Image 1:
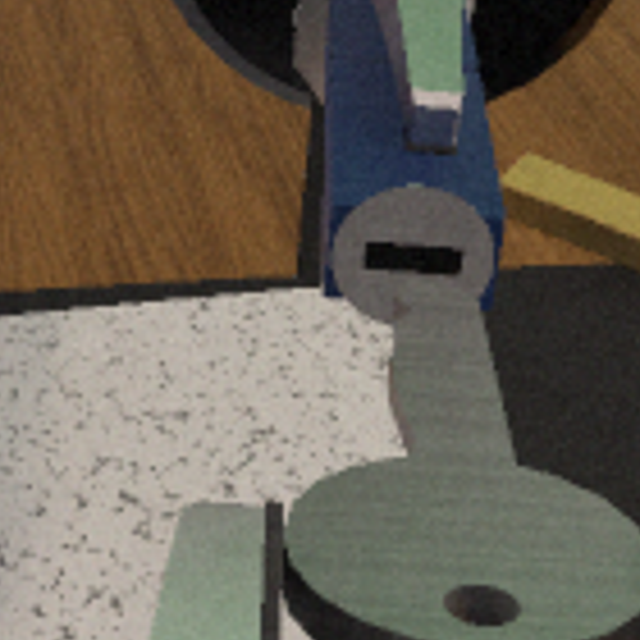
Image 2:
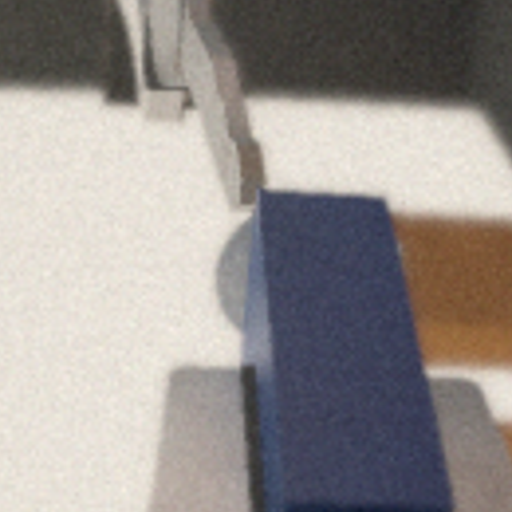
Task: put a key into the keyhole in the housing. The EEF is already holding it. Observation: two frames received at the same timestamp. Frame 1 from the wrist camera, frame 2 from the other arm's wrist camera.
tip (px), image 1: [424, 292]
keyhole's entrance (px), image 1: [413, 258]
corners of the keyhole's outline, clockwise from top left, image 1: [365, 240], [464, 248], [459, 276], [362, 268]
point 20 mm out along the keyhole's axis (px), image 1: [424, 394]
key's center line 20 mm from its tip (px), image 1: [443, 409]
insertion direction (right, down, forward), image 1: [-0.07, -0.61, 0.79]
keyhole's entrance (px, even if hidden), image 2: [310, 279]
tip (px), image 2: [253, 191]
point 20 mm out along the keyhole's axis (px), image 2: [292, 139]
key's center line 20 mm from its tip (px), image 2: [210, 72]
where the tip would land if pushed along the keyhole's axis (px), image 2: [260, 276]
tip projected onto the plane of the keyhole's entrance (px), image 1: [418, 221]

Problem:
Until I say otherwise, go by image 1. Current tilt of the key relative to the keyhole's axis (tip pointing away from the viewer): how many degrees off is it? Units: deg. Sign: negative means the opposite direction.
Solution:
8

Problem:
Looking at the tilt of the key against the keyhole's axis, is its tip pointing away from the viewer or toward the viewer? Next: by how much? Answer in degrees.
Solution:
8 deg away

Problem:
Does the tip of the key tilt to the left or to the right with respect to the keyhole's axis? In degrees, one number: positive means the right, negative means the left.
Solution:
-1

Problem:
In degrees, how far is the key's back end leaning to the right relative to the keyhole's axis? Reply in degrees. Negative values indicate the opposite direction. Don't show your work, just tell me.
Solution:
1

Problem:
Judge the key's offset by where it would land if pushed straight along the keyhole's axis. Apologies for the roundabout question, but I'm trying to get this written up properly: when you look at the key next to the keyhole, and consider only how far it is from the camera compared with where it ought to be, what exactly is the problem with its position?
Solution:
It's too close to the camera

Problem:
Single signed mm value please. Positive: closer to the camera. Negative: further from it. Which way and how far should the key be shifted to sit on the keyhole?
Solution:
-3

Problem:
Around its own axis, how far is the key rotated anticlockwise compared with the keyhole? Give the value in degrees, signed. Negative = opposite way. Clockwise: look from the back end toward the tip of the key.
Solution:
0

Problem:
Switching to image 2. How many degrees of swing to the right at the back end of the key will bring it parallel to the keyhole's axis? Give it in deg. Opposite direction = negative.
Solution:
8

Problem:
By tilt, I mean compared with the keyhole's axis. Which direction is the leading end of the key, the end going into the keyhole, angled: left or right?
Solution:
right
